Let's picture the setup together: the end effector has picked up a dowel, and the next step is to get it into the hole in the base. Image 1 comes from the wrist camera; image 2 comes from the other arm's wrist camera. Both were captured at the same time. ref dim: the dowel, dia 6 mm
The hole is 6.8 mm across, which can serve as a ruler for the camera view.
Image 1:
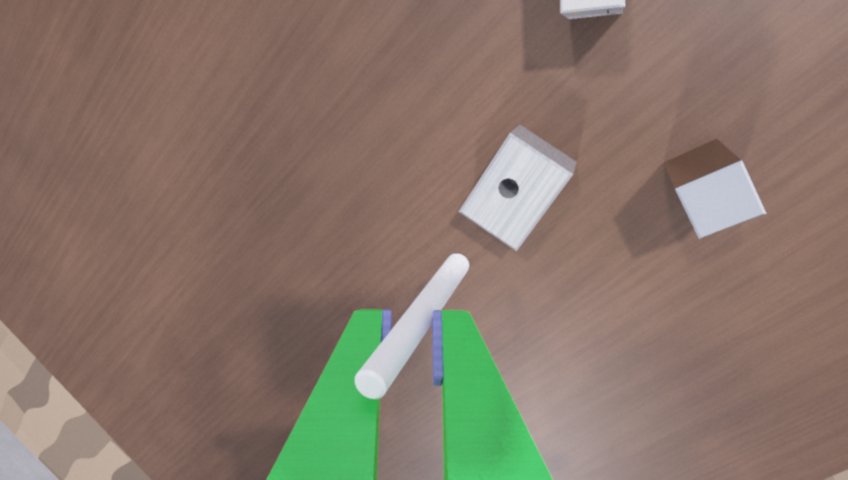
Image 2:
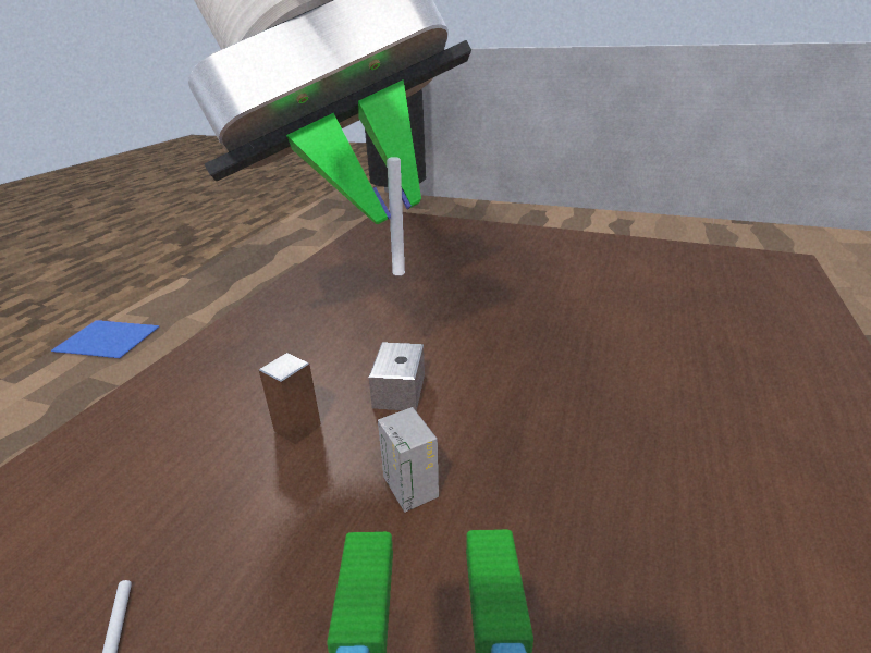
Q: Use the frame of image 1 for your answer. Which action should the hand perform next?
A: Swing the dowel's tail end 3° up in the image, pivoting on its tip. Shift the dowel 5.2 mm right and 10.3 mm up in the image. Then push it straight in.
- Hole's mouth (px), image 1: (508, 188)
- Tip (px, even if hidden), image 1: (458, 263)
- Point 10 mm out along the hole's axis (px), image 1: (503, 195)
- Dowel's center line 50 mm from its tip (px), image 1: (381, 368)
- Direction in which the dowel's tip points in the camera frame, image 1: [0.34, -0.36, 0.87]
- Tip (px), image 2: (398, 274)
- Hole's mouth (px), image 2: (401, 359)
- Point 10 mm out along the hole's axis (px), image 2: (400, 344)
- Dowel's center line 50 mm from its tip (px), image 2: (394, 171)
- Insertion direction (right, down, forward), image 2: [0.03, 0.85, 0.52]
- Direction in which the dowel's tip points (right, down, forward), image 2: [0.01, 0.88, 0.48]
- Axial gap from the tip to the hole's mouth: 44.2 mm
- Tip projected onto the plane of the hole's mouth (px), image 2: (403, 347)
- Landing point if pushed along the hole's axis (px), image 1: (491, 217)
